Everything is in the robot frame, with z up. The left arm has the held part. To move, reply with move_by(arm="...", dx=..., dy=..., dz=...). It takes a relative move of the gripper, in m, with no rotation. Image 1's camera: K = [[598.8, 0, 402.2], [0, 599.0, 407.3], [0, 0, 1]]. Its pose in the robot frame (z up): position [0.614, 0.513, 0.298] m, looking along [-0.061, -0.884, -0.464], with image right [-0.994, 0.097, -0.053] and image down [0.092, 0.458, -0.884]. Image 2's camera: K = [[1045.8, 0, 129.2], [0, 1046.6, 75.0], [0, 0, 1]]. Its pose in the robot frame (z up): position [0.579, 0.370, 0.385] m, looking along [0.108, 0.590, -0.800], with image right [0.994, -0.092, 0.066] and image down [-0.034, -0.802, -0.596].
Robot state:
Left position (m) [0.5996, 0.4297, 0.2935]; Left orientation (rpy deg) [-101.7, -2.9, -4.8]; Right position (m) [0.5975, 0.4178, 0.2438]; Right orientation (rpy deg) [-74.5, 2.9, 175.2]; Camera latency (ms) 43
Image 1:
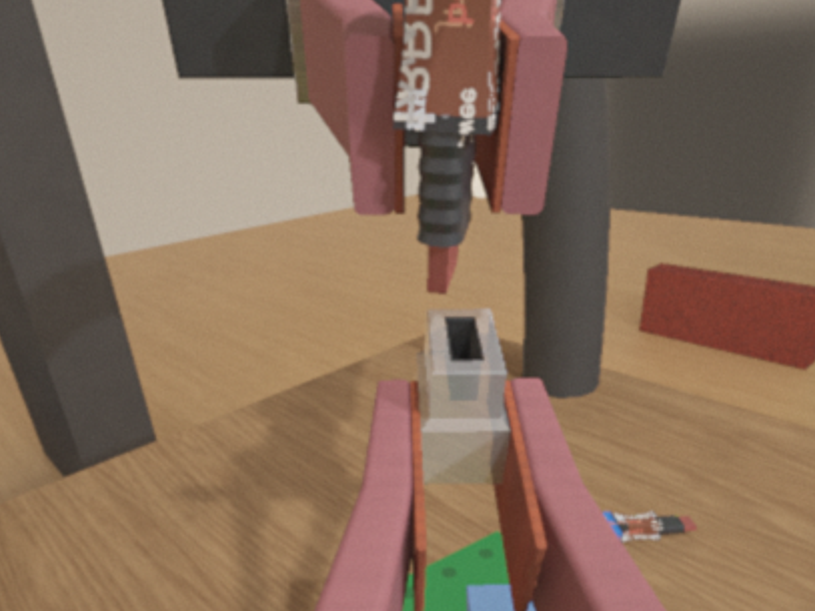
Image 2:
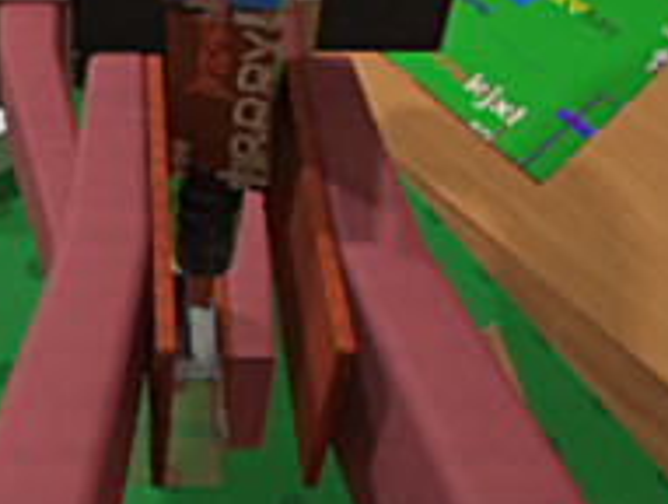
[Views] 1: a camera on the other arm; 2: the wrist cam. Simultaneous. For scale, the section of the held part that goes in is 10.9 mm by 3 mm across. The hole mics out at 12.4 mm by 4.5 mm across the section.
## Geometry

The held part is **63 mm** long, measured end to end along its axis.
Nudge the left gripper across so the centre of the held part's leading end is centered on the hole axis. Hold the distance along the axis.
move_by(arm="left", dx=-0.0036, dy=0.0017, dz=-0.0005)
